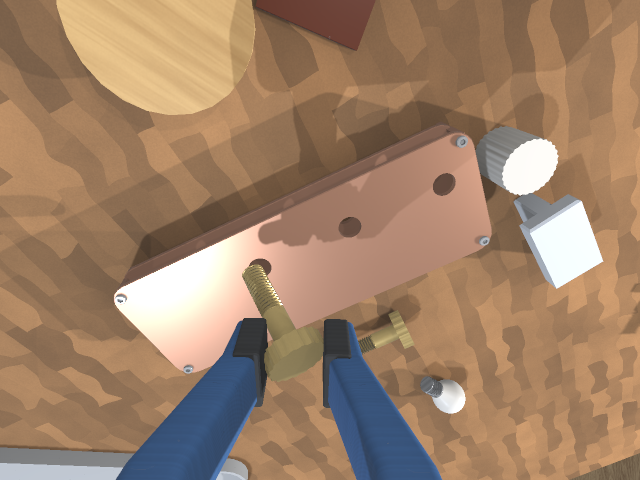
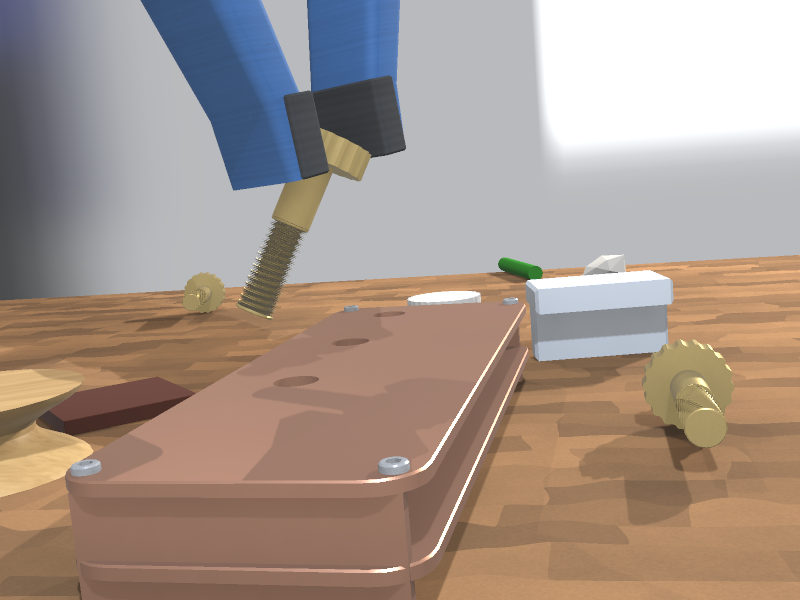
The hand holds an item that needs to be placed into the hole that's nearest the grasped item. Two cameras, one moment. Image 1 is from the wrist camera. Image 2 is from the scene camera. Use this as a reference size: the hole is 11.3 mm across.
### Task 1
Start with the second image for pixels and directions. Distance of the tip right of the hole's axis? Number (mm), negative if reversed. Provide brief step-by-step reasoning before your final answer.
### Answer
Tip at (253, 312), hole at (296, 381)
Gap along the axis ≈ 17.1 mm
Pushed straight in, it lands at (260, 380)
Its miss has a component of 35.0 px left
Scale that way ≈ 4.11 px/mm
Offset = 35.0 / 4.11 = 8.5 mm
Final answer: -8.5

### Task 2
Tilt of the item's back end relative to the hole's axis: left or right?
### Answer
Right

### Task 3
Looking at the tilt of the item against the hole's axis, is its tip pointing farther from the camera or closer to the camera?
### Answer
Closer

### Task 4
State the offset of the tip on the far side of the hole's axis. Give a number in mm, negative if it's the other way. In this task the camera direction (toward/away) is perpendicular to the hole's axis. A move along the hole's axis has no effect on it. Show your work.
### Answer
The second image: tip at (253, 312), hole at (296, 381)
The first image: tip at (252, 271), hole at (260, 268)
Let g be the gap along the axis, d the offset away from the second image's camera, and s the offset to the right in the second image
s ≈ -8.5 mm
In the second image it looks 17.7 mm out along the axis: 0.98 g + 0.21 d = 17.7
In the first image it looks 1.7 mm out along the axis: 0.55 g - 0.64 d + 0.54 s = 1.7
Solving: g = 17.0 mm, d = 4.8 mm
Final answer: +4.8
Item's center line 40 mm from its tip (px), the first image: (291, 347)
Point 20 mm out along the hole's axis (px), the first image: (259, 292)
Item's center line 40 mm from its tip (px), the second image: (315, 161)
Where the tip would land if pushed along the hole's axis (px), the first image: (253, 252)

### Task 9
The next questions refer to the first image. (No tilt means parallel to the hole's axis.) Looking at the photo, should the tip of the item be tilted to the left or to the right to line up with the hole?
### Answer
To the right.

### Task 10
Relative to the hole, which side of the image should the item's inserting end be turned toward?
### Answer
Right
